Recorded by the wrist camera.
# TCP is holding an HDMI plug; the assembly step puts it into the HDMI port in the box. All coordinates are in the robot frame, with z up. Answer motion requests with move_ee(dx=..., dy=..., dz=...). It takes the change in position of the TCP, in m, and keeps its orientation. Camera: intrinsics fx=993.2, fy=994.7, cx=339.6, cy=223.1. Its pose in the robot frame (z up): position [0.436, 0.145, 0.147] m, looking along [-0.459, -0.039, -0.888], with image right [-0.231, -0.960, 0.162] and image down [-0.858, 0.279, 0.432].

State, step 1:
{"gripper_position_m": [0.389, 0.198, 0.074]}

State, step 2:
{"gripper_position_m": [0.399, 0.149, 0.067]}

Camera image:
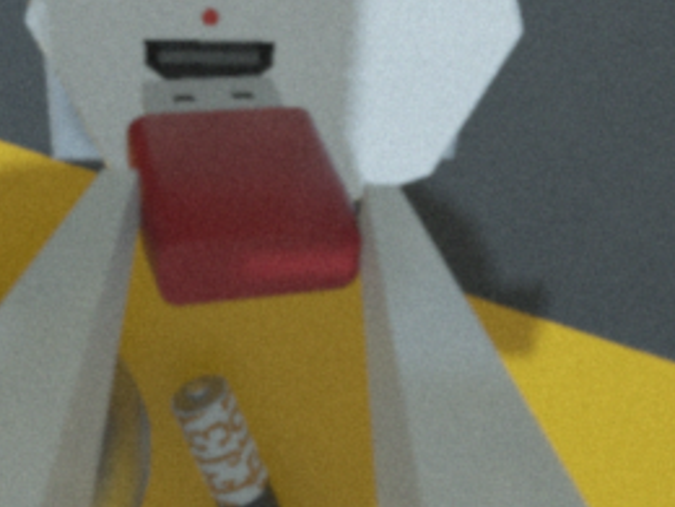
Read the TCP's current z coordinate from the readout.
0.067
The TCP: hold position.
move_ee(dx=0.000, dy=0.000, dz=0.000)
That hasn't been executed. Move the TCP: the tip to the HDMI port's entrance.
move_ee(dx=0.002, dy=-0.001, dz=-0.007)
